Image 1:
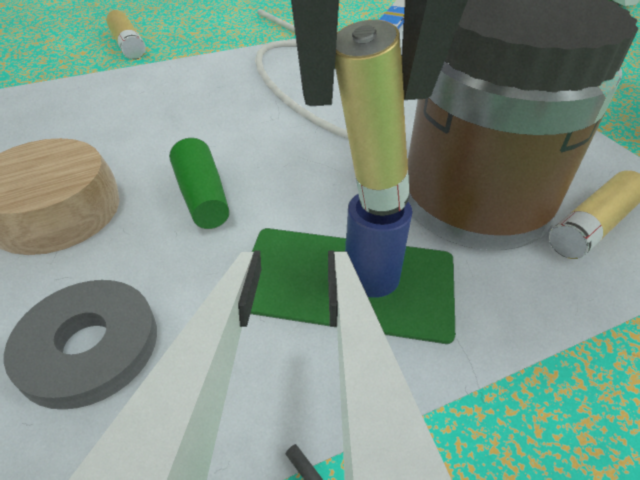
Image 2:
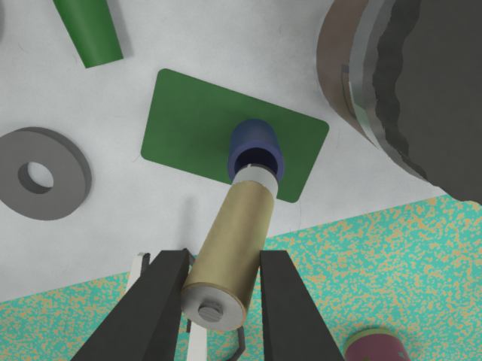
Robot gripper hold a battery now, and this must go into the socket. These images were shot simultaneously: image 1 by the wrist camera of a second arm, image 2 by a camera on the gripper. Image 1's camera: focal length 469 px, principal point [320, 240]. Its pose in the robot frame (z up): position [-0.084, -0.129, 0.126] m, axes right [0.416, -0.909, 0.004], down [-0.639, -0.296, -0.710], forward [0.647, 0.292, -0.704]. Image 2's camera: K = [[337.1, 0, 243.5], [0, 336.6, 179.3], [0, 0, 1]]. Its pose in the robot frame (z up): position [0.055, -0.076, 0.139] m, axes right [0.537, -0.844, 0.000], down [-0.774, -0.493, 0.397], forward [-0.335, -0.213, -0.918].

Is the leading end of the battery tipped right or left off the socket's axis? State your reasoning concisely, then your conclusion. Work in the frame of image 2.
Leading end at [256, 182]
50 mm back along its center line: [211, 309]
If it were straight, that would be at [266, 290]
The difference has a component of 57.7 px left
At about 5.17 px/mm, that's 57.7 / 5.17 = 11.2 mm
Its back end leans asin(11.2 / 50) = 13° that way, so its leading end points right
Answer: Right
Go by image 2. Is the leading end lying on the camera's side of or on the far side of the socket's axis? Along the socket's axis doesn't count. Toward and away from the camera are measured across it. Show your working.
Image 2: leading end at [256, 182], socket at [256, 168]
Image 1: leading end at [384, 196], socket at [380, 208]
Let g be the gap along the axis, d the offset away from image 2's camera, and s the offset to the right in image 2
s ≈ -0.2 mm
In image 2 it looks 4.7 mm out along the axis: 0.37 g + 0.93 d = 4.7
In image 1 it looks 3.4 mm out along the axis: 0.76 g - 0.6 d + 0.26 s = 3.4
Solving: g = 6.5 mm, d = 2.5 mm
Answer: Far side
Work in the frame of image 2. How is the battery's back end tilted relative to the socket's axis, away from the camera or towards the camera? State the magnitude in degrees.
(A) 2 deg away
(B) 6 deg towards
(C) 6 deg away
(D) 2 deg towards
C
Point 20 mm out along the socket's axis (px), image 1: [386, 152]
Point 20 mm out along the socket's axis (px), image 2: [258, 194]
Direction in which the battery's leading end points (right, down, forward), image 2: [0.21, -0.50, 0.84]
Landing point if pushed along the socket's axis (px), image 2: [256, 175]
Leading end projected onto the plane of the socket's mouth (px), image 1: [382, 213]
